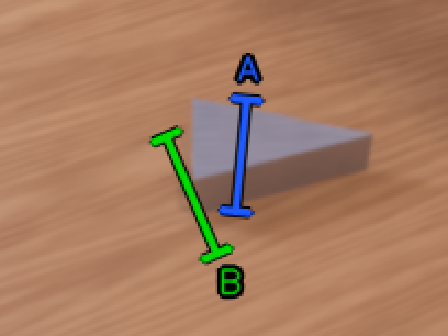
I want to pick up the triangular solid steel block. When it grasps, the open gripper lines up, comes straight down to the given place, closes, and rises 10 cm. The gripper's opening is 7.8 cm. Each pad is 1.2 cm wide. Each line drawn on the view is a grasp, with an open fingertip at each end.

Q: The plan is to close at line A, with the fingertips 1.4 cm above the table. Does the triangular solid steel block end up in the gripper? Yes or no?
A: Yes
